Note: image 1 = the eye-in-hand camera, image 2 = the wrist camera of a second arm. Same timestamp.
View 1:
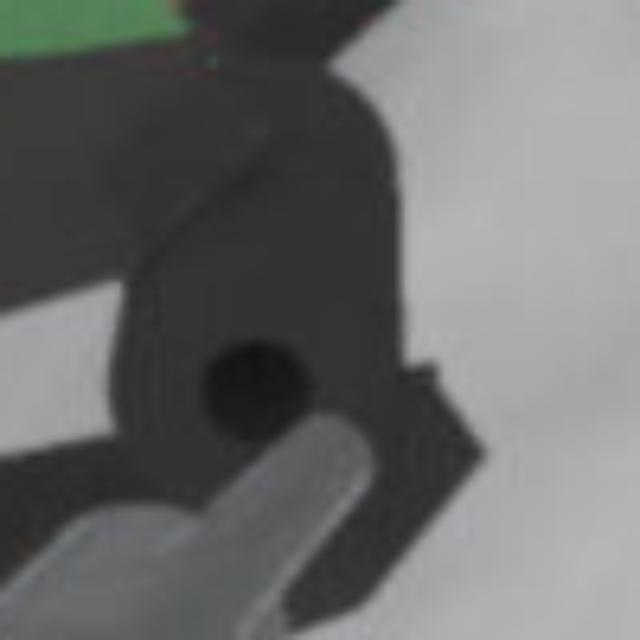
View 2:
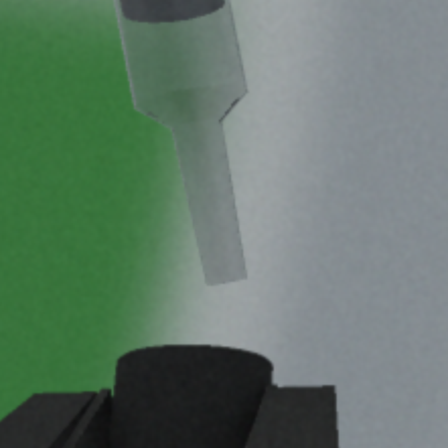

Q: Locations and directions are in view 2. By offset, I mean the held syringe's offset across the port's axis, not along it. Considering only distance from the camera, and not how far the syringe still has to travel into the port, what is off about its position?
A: It is too far from the camera
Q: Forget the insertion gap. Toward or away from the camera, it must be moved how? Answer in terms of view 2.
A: Toward the camera
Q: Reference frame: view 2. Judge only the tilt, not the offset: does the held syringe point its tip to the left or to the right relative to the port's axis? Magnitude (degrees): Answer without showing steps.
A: 14° right
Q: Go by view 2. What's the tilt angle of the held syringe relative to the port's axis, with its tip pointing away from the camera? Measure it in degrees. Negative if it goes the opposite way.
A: 15
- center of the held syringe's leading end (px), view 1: (331, 456)
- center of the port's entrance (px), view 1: (256, 392)
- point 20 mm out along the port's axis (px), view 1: (244, 547)
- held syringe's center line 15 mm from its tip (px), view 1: (216, 576)
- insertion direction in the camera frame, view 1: [-0.07, -0.39, 0.92]
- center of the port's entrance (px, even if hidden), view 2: (196, 361)
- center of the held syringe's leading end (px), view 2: (227, 282)
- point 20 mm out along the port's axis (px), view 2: (209, 187)
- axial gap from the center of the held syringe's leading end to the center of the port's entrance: 10 mm
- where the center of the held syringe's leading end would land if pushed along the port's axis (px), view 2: (221, 368)
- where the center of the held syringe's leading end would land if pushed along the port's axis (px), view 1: (333, 384)
